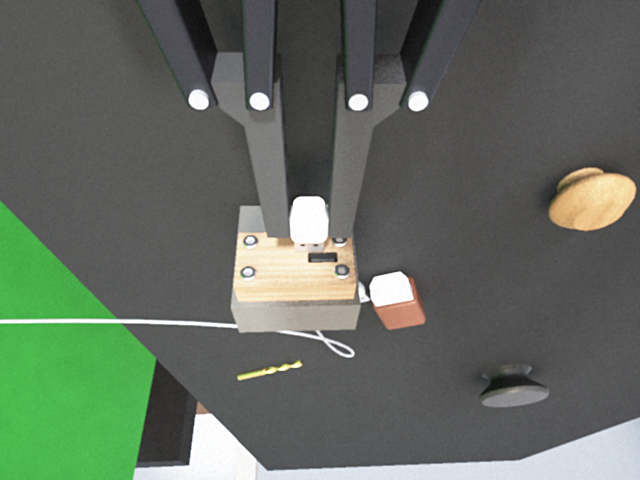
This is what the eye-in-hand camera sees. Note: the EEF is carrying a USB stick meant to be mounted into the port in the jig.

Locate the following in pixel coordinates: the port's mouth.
[322, 257]
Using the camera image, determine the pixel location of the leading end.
[309, 247]
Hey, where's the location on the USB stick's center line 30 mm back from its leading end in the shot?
[309, 206]
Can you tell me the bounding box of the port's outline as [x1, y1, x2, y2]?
[307, 252, 338, 263]
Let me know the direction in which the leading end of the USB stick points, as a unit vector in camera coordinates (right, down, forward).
[-0.01, 0.52, 0.85]
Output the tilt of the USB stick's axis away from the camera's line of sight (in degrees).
29 deg
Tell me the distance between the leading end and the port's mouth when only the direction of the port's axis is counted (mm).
1.9 mm
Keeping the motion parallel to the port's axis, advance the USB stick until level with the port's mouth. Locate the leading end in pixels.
[309, 249]
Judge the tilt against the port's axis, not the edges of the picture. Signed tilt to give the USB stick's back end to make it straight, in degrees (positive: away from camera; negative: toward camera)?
+4°
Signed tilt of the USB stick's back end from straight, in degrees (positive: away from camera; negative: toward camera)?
-4°
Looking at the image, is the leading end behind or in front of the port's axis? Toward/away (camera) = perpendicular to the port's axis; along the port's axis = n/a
behind
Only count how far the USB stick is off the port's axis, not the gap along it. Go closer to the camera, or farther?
Closer.
